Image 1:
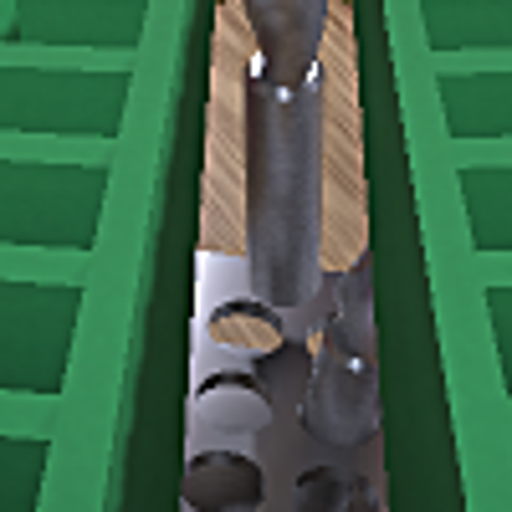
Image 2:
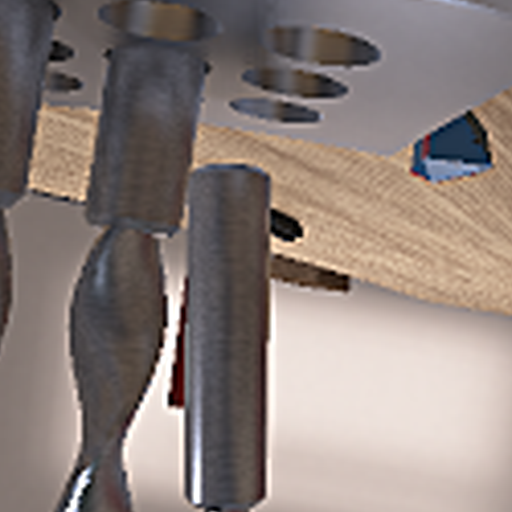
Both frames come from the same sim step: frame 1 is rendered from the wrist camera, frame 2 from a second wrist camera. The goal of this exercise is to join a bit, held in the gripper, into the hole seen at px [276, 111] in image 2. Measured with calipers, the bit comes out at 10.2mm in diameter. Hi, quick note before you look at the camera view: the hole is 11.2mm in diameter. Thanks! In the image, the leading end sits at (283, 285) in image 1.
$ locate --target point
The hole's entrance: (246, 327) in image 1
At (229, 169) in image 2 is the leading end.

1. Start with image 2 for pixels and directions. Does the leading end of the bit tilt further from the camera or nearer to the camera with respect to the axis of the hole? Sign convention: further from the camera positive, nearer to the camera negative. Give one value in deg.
+1

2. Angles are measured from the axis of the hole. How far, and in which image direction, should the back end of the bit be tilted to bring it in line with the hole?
8° to the left

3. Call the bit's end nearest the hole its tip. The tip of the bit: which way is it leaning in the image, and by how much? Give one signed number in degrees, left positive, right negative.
8°

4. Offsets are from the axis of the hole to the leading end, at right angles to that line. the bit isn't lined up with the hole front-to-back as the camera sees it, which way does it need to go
forward, toward the camera

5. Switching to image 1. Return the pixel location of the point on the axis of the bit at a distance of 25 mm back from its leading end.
(283, 163)

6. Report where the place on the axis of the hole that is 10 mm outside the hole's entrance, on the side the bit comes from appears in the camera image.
(254, 284)

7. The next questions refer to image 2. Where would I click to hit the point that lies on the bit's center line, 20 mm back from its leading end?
(227, 330)

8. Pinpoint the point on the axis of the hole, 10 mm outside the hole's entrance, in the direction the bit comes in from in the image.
(263, 190)

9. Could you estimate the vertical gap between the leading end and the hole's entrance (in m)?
0.0077

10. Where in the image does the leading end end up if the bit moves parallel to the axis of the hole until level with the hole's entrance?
(239, 110)

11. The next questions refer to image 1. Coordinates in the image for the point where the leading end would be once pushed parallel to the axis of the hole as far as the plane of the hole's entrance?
(276, 318)

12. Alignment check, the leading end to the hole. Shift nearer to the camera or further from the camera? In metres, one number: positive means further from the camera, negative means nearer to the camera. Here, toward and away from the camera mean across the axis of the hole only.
-0.0030

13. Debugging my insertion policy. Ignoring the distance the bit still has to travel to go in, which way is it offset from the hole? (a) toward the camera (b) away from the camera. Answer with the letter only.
b

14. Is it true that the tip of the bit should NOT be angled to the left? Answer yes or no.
no

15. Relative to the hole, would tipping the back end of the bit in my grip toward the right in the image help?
Yes
